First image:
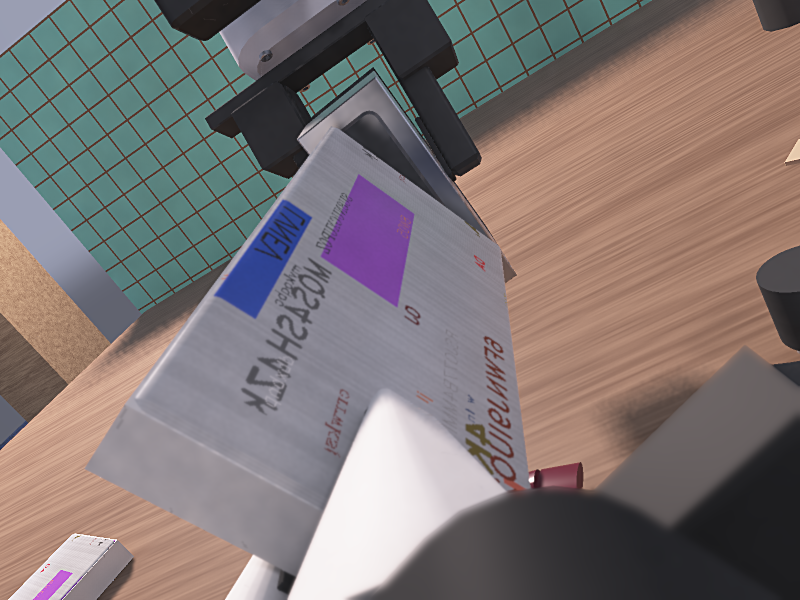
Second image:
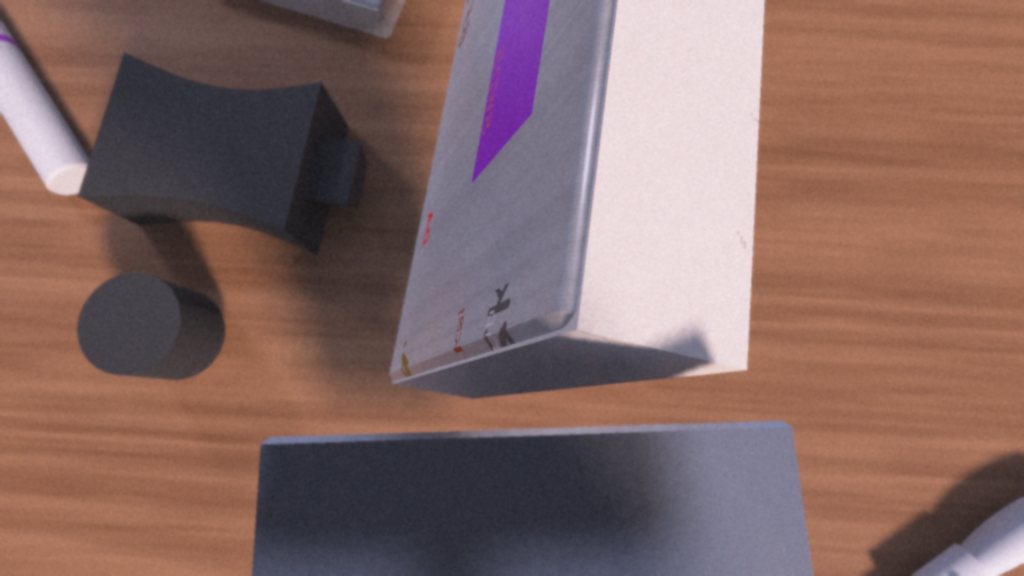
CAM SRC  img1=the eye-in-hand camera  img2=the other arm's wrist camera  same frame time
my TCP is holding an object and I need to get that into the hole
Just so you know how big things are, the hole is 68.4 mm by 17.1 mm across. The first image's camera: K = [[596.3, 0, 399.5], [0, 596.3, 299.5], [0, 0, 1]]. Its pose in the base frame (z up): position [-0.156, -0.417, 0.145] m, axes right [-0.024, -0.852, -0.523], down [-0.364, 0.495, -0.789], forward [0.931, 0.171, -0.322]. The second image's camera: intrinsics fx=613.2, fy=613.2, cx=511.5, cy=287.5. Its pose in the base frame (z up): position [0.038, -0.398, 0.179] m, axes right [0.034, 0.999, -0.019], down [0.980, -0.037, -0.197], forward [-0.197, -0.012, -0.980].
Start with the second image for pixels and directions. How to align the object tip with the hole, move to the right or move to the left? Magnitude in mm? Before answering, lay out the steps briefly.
Tip at (500, 379), hole at (500, 438)
Gap along the axis ≈ 6.8 mm
Pushed straight in, it lands at (501, 437)
Its miss has a component of 1.7 px to the right
Scale that way ≈ 8.29 px/mm
Offset = 1.7 / 8.29 = 0.2 mm
Answer: 0.2 mm left
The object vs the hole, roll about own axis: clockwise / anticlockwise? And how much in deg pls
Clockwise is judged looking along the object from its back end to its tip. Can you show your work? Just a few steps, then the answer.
Across its tip, its midline runs from (444, 368) to (552, 390)
Matched to the hole, that would run from (442, 370) to (557, 389)
So it's rolled about 18° anticlockwise
Answer: 18° anticlockwise
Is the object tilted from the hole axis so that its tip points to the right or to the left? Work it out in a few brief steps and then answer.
Tip at (500, 379)
50 mm back along its center line: (554, 29)
If it were straight, that would be at (490, 21)
The difference has a component of 64.1 px to the right
At about 7.08 px/mm, that's 64.1 / 7.08 = 9.1 mm
Its back end leans asin(9.1 / 50) = 10° that way, so its tip points to the left
Answer: left
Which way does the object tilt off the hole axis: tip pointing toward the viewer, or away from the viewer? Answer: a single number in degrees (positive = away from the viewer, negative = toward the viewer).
-1
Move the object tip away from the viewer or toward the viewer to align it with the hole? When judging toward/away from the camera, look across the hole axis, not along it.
away
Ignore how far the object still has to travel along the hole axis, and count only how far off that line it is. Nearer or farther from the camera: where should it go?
farther
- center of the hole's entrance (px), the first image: (413, 211)
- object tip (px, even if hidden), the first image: (407, 206)
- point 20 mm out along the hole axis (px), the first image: (418, 229)
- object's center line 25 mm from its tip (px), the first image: (400, 239)
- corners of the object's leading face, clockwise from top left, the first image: (332, 126), (500, 249), (473, 278), (309, 162)
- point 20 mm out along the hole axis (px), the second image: (495, 282)
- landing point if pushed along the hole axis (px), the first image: (405, 201)
